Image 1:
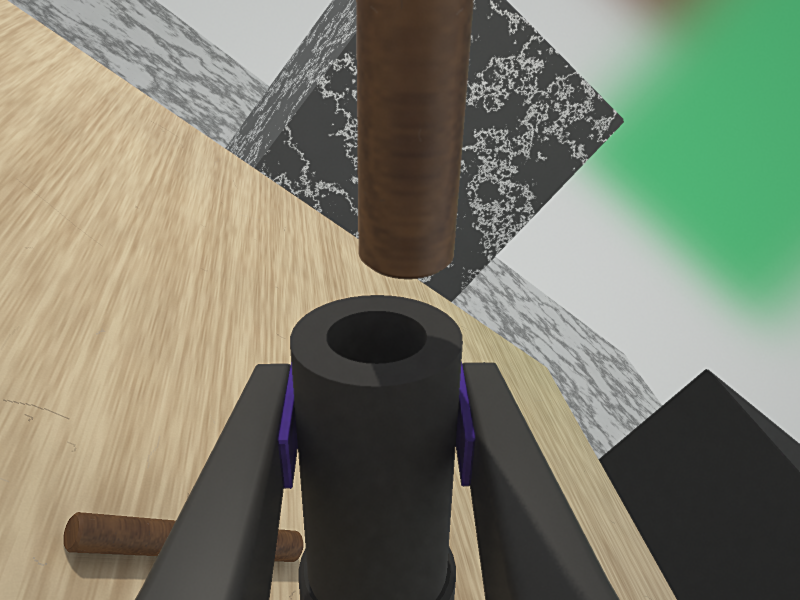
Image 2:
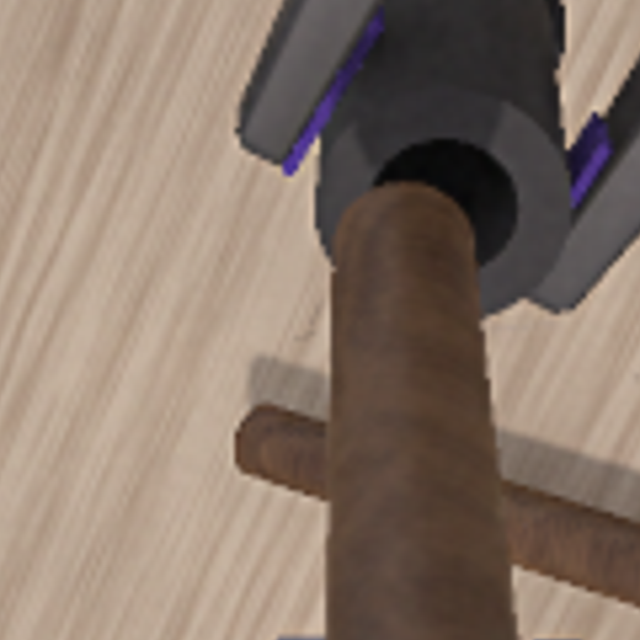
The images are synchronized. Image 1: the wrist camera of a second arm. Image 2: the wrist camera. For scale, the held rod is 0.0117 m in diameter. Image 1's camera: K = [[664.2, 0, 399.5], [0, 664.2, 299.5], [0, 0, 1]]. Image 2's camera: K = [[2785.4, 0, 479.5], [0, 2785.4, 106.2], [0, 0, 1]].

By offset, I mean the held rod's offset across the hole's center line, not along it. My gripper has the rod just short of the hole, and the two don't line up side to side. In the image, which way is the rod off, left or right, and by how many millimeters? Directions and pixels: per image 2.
Left, 3.4 mm

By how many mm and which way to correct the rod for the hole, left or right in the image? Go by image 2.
3.4 mm right

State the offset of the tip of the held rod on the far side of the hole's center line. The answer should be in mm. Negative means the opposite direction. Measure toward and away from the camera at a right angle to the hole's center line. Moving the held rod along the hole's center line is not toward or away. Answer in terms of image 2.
-1.4

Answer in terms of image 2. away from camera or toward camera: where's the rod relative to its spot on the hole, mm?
toward camera, 1.4 mm

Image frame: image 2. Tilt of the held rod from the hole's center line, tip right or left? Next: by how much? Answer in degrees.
1° left

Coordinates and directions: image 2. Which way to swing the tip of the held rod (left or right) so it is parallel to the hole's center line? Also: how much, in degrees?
1° right

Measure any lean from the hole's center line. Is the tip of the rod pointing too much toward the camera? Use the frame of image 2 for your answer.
No

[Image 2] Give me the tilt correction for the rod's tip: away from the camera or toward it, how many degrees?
Toward the camera, 4°
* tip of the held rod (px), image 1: (405, 259)
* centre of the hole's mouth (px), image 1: (376, 335)
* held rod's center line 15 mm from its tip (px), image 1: (410, 140)
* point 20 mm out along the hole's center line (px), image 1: (376, 188)
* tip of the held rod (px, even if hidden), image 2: (403, 245)
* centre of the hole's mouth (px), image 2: (443, 208)
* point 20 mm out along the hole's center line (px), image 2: (444, 309)
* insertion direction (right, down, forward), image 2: [-0.02, -0.37, 0.93]
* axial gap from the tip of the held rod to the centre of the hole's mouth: 10.7 mm
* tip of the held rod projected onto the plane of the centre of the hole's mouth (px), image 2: (404, 193)
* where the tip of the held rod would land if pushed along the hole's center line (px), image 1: (404, 333)
